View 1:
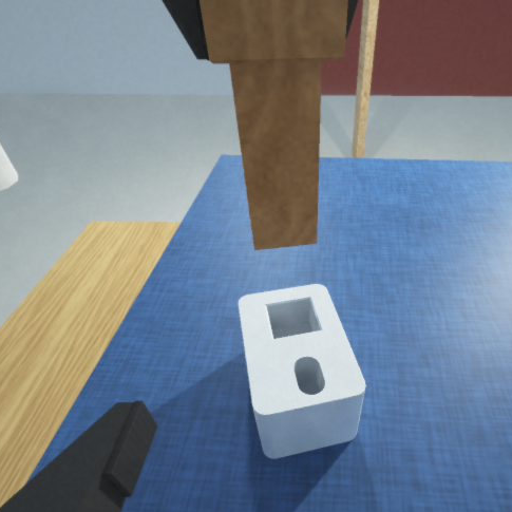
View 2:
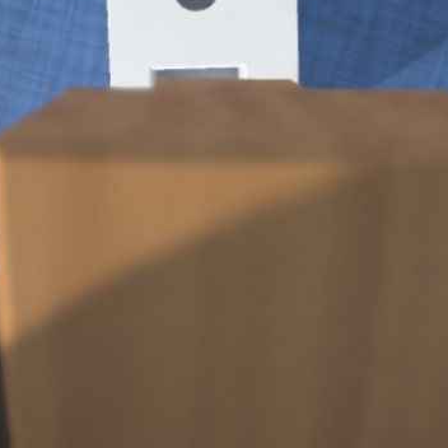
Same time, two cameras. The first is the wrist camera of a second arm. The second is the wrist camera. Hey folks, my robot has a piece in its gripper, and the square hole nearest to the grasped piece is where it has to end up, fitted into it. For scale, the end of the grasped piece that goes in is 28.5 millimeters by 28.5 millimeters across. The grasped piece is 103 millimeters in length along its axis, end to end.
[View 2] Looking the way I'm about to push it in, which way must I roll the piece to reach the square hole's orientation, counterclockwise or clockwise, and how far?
Counterclockwise, 2.3°.

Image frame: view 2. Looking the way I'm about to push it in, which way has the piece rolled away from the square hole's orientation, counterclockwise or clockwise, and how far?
Clockwise, 2.3°.

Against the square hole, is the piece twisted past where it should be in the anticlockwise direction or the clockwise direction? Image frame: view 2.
clockwise

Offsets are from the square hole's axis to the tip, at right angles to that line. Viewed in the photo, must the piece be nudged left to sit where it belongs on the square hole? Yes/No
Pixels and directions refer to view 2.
Yes

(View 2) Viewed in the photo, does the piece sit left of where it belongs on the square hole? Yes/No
No

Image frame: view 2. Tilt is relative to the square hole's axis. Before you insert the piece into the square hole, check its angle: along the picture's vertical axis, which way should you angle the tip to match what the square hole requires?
Up

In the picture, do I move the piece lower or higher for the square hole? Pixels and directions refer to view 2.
Move it lower in the picture.
